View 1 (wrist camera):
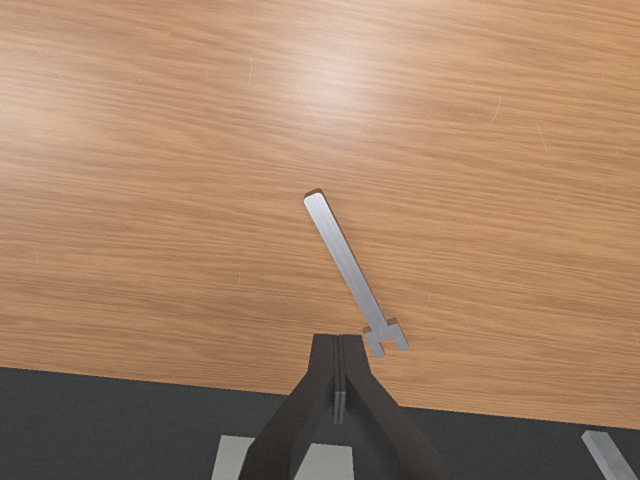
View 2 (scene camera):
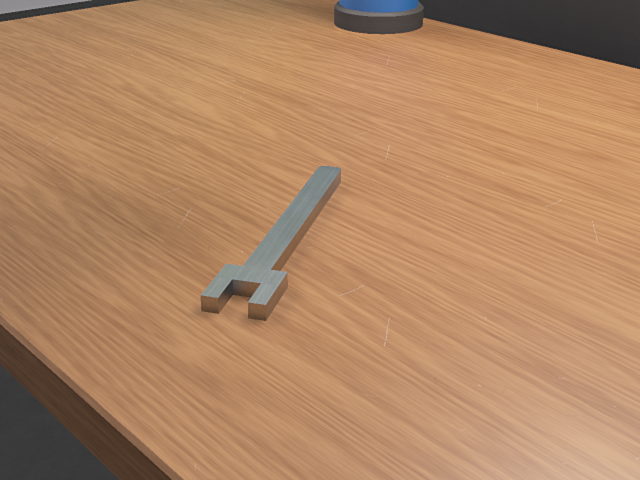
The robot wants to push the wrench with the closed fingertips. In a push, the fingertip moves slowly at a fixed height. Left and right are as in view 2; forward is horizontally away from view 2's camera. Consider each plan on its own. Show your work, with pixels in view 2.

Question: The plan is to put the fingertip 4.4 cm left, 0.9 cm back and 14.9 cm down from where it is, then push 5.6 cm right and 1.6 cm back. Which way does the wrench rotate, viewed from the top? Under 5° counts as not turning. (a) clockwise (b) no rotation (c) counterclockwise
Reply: Center of mass: (284, 236)
Path: (271, 184) to (367, 195)
Looking along the push, its line passes 6.6 cm left of the center of mass.
Pushing on the left turns it clockwise.
Answer: a

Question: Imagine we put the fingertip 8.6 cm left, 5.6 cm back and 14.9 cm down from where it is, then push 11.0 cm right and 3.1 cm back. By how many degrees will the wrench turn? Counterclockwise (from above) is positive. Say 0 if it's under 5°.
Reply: Center of mass: (284, 236)
Path: (192, 216) to (395, 242)
Looking along the push, its line passes 1.0 cm left of the center of mass.
Pushing on the left turns it clockwise.
Answer: -27

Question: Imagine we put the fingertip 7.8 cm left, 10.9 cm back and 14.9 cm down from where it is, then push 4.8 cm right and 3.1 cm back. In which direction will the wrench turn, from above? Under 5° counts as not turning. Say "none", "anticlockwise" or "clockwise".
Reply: Center of mass: (284, 236)
Path: (194, 261) to (288, 291)
Looking along the push, its line passes 4.8 cm right of the center of mass.
Pushing on the right turns it counterclockwise.
Answer: anticlockwise

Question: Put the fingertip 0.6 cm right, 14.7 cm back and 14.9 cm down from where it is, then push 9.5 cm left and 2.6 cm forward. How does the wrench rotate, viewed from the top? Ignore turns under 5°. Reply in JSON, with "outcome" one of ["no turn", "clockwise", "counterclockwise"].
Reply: Center of mass: (284, 236)
Path: (364, 299) to (171, 271)
Looking along the push, its line passes 5.3 cm left of the center of mass.
Pushing on the left turns it clockwise.
Answer: {"outcome": "clockwise"}
